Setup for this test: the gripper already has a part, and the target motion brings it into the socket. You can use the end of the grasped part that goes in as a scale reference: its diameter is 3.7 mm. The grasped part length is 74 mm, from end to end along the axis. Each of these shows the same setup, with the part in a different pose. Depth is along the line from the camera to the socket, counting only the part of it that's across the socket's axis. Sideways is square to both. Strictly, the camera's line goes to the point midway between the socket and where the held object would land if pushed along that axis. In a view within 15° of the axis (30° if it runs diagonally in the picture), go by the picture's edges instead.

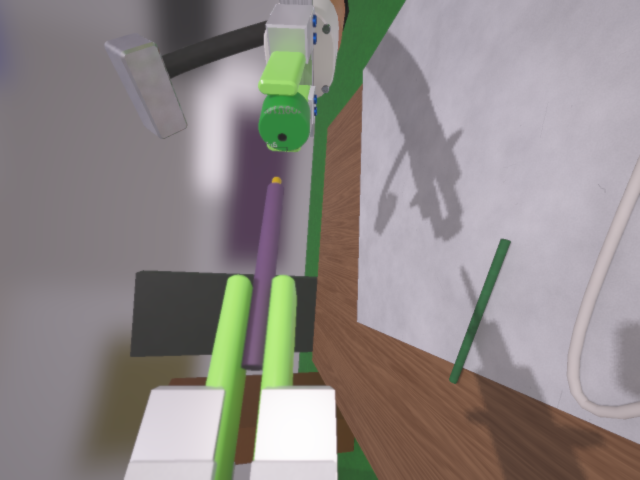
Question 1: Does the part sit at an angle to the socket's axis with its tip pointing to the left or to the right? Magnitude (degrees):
0 degrees
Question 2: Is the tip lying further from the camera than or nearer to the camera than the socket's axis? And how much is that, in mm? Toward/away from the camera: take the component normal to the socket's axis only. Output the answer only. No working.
0.0 mm
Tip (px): (276, 180)
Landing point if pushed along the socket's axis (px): (282, 137)

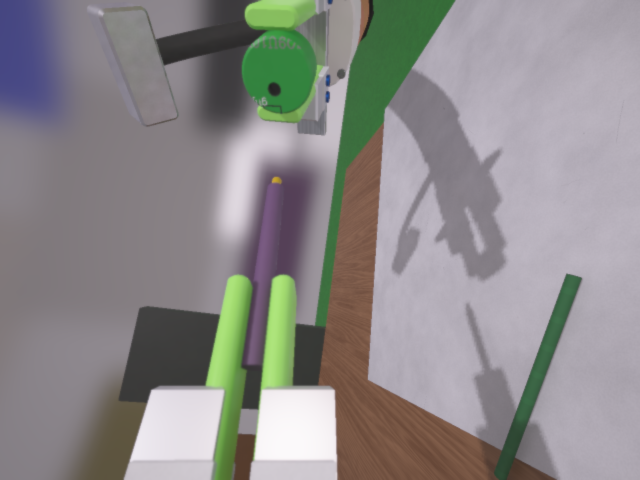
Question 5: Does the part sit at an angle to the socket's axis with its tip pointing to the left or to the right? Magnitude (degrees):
8 degrees left
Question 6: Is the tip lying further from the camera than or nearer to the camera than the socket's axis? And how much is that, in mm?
31.8 mm further
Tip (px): (276, 180)
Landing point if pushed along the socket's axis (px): (277, 177)

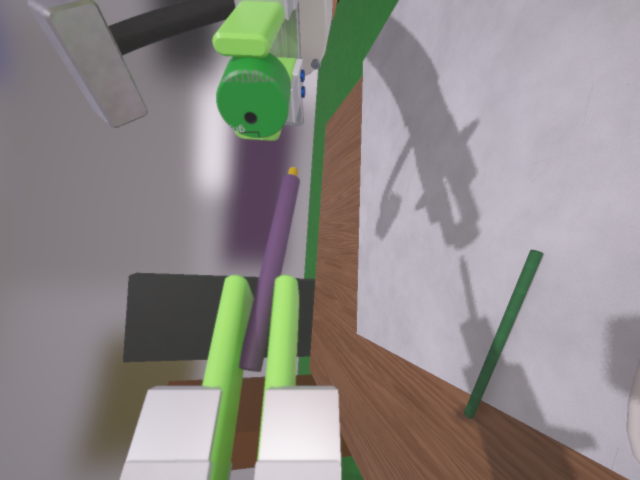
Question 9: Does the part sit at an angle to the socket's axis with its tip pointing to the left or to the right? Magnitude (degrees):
5 degrees right
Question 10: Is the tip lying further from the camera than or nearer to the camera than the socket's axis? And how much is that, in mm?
18.0 mm further
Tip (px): (293, 170)
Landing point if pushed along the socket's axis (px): (293, 168)

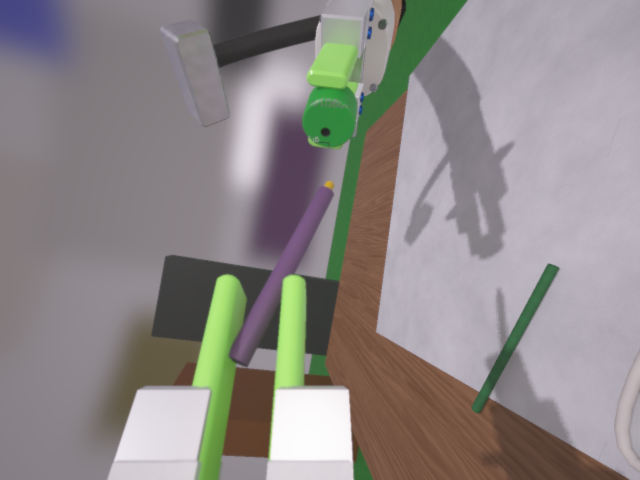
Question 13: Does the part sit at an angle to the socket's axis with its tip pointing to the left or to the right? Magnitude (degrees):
13 degrees right
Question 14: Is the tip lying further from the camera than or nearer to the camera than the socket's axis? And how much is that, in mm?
3.9 mm further
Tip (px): (330, 184)
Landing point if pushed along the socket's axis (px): (337, 142)

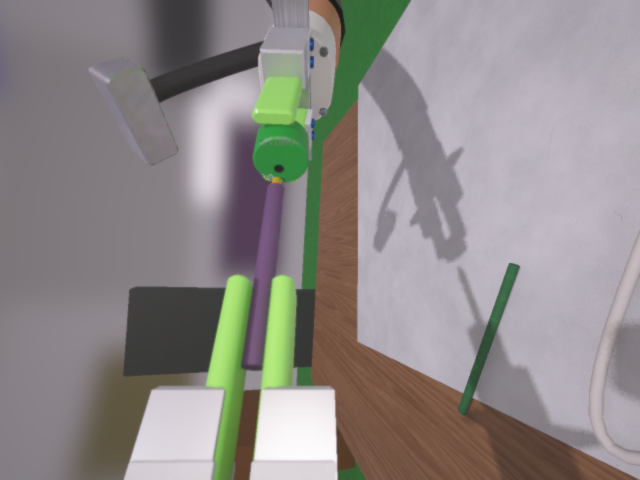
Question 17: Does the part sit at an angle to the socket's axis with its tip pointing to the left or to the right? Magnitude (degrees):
1 degree right
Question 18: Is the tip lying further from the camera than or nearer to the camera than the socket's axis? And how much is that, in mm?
1.6 mm nearer
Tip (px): (276, 180)
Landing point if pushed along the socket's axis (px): (278, 165)

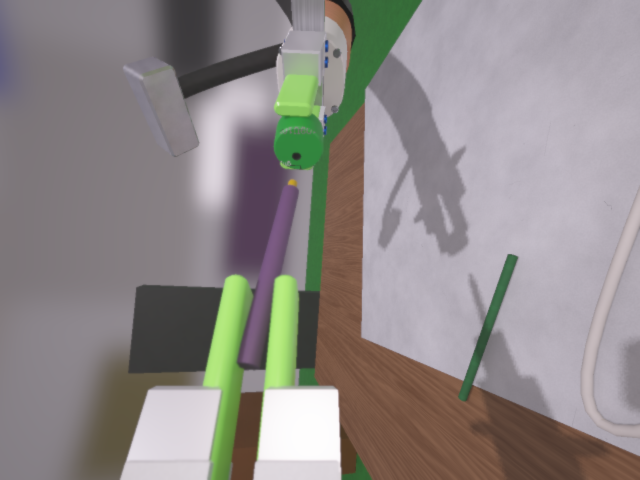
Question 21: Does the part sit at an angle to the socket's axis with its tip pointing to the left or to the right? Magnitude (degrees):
6 degrees right
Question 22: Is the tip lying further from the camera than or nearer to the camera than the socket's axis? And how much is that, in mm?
5.5 mm nearer
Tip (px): (293, 182)
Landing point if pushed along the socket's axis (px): (296, 146)

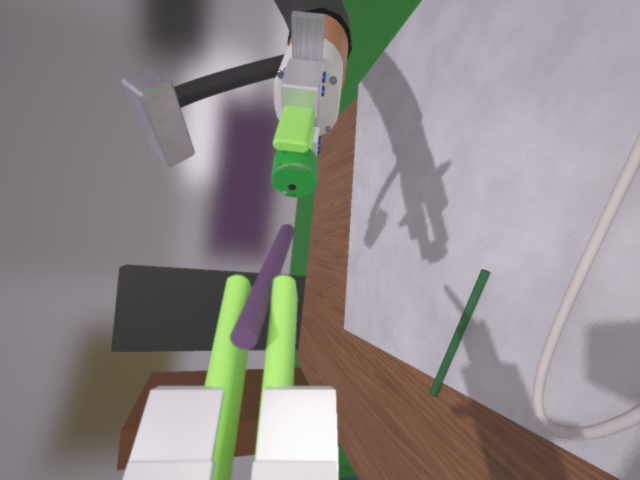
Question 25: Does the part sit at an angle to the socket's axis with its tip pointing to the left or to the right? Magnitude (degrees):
7 degrees right
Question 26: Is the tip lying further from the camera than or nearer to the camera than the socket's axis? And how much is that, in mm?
1.1 mm nearer
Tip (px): (288, 226)
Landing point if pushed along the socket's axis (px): (292, 185)

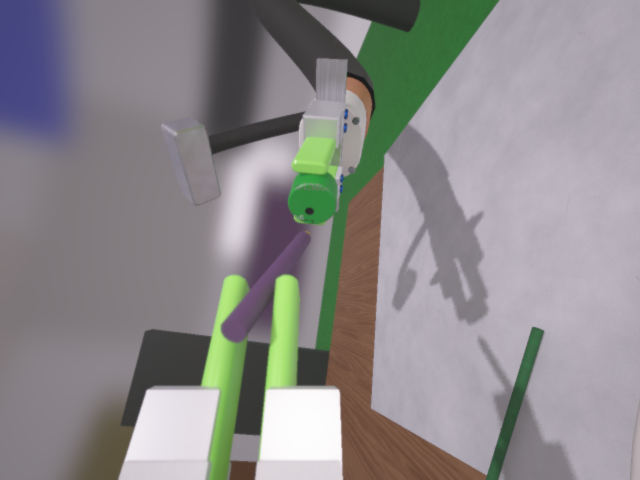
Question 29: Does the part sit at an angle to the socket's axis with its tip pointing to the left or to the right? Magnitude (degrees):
10 degrees right
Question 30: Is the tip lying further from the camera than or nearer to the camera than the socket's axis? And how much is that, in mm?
4.0 mm further
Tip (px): (306, 234)
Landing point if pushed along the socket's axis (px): (309, 218)
